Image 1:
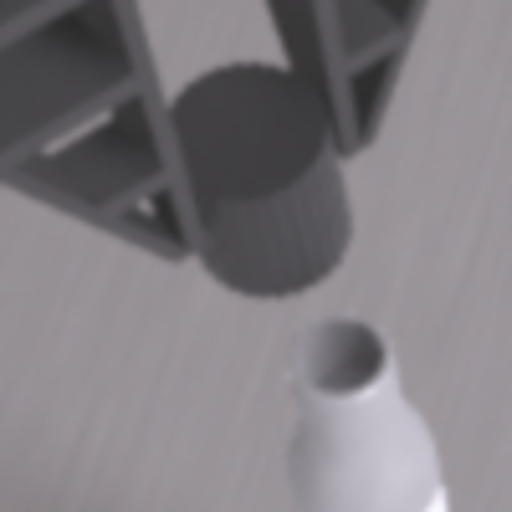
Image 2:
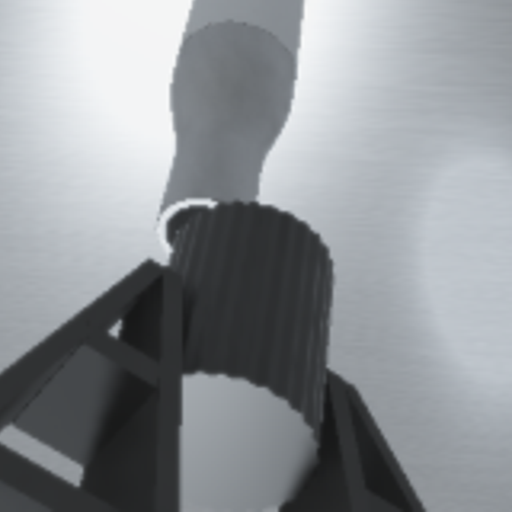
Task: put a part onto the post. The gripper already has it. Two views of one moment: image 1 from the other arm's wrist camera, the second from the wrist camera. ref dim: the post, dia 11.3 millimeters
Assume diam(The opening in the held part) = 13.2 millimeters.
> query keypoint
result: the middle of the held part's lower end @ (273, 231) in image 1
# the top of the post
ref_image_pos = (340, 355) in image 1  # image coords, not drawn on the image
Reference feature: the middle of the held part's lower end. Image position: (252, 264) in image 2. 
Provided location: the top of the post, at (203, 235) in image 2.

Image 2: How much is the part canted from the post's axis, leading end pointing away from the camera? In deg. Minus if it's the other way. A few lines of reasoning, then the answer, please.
If it were straight, the part would be seen about 50° from end-on
It's seen about 49° from end-on
Its tail end leans 50 - 49 = 1° toward the camera, so its leading end points away from the camera
Answer: 1
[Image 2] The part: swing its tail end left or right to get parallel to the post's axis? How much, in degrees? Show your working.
Leading end at (252, 264)
10 mm back along its center line: (235, 357)
If it were straight, that would be at (239, 359)
The difference has a component of 4.1 px left
At about 10.89 px/mm, that's 4.1 / 10.89 = 0.4 mm
Its tail end leans asin(0.4 / 10) = 2° that way, so its leading end points right
Answer: Right, 2 degrees
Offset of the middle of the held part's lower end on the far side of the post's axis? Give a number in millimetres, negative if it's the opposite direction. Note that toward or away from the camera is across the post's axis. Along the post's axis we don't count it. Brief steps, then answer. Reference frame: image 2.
Image 2: leading end at (252, 264), post at (203, 235)
Image 1: leading end at (273, 231), post at (340, 355)
Let g be the gap along the axis, d the offset away from image 2's camera, and s the offset to the right in image 2
s ≈ 5.8 mm
In image 2 it looks 1.7 mm out along the axis: 0.76 g + 0.65 d - 0.02 s = 1.7
In image 1 it looks 14.0 mm out along the axis: 0.54 g - 0.48 d + 0.69 s = 14.0
Solving: g = 10.3 mm, d = -9.2 mm
Answer: -9.2
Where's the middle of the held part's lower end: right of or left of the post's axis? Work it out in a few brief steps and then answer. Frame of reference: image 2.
Leading end at (252, 264), post at (203, 235)
Gap along the axis ≈ 10.4 mm
Pushed straight on, it lands at (263, 184)
Its miss has a component of 50.8 px right
Scale that way ≈ 8.78 px/mm
Offset = 50.8 / 8.78 = 5.8 mm
Answer: Right
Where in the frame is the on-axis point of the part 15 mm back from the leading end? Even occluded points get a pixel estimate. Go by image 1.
(249, 147)
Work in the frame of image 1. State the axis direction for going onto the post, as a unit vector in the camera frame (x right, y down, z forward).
[0.00, 0.45, 0.89]
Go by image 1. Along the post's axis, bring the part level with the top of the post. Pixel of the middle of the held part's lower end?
(286, 286)
